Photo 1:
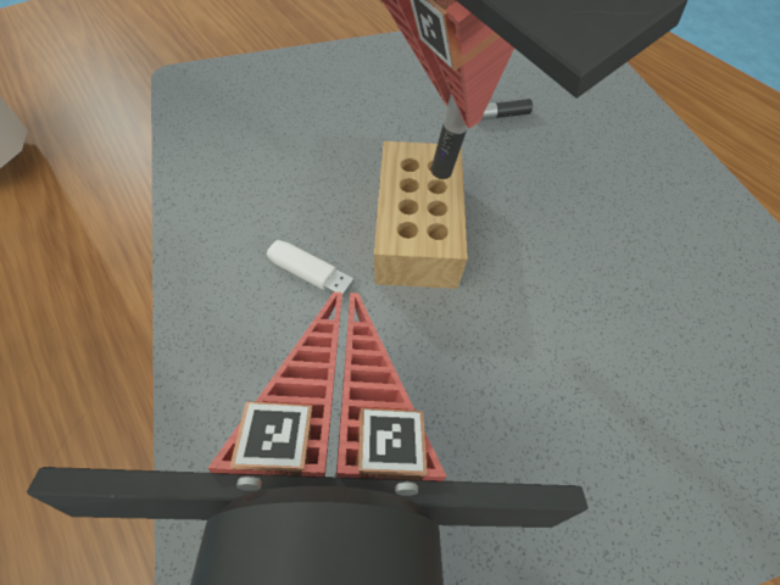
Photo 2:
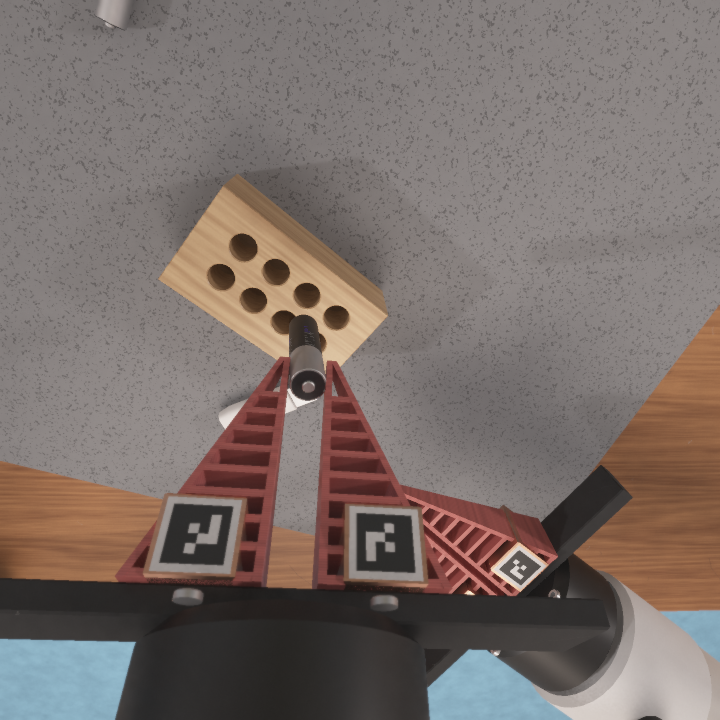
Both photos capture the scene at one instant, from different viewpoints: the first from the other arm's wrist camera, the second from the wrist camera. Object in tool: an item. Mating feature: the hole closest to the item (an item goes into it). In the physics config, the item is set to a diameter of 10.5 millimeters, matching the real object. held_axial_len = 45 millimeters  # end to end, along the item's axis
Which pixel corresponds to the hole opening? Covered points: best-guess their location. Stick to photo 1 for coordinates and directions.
(437, 207)

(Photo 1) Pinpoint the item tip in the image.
(441, 171)

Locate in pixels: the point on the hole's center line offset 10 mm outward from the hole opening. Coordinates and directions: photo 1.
(440, 194)

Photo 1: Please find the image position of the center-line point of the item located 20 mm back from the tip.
(451, 138)

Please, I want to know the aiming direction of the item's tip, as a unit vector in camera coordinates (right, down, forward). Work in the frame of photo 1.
[-0.10, 0.44, 0.89]

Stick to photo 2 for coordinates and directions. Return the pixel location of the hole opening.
(307, 295)

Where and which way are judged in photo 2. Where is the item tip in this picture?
(303, 327)

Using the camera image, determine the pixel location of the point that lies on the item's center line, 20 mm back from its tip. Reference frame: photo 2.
(305, 350)

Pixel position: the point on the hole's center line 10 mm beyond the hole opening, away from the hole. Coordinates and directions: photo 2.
(305, 305)

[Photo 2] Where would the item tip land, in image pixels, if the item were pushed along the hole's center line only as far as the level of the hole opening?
(306, 300)

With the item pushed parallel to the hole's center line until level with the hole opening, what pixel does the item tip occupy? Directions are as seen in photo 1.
(434, 209)

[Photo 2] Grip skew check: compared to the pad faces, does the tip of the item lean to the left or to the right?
Left

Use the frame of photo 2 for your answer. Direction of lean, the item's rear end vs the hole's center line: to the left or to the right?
Right

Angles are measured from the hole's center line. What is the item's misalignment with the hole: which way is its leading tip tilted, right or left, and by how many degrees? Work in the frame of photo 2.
Left, 5 degrees

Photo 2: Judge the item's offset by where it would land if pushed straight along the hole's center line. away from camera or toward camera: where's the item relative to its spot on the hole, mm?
away from camera, 2 mm

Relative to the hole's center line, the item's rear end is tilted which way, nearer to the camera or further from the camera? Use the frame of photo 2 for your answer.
Nearer

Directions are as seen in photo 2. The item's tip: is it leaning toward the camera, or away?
away

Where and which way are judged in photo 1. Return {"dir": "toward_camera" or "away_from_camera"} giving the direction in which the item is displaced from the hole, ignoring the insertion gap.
{"dir": "toward_camera"}
